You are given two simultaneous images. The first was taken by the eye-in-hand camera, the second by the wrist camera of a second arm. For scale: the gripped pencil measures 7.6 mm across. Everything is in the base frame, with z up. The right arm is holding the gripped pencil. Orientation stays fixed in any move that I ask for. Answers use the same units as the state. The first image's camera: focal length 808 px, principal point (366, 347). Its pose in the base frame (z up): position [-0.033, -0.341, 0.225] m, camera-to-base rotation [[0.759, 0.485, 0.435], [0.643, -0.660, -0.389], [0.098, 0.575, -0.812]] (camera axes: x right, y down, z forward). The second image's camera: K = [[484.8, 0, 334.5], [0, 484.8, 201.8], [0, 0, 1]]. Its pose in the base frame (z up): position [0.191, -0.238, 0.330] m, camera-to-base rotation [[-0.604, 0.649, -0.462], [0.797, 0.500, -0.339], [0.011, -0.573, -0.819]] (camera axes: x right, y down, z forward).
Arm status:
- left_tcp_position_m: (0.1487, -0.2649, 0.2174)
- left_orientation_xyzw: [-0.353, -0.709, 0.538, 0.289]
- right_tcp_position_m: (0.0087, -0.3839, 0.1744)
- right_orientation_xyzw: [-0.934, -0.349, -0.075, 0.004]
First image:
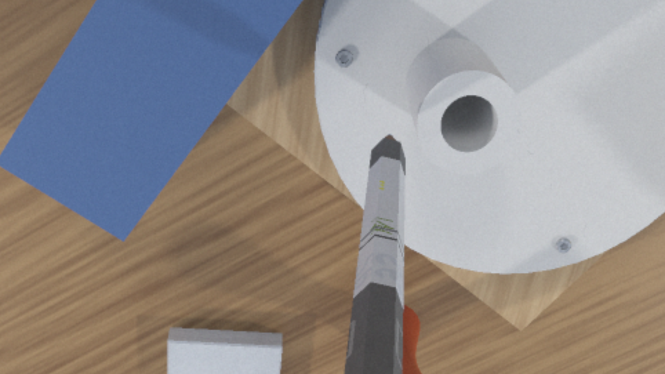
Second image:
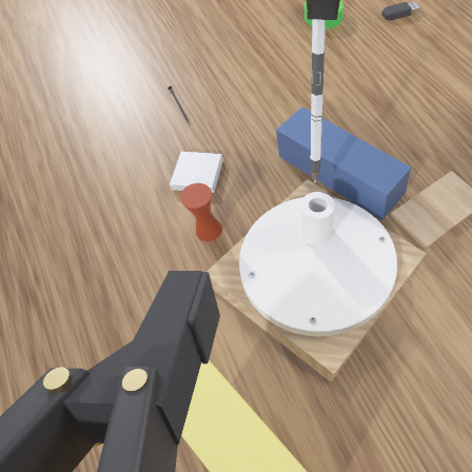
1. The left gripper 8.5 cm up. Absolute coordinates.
(0.1487, -0.2649, 0.3024)
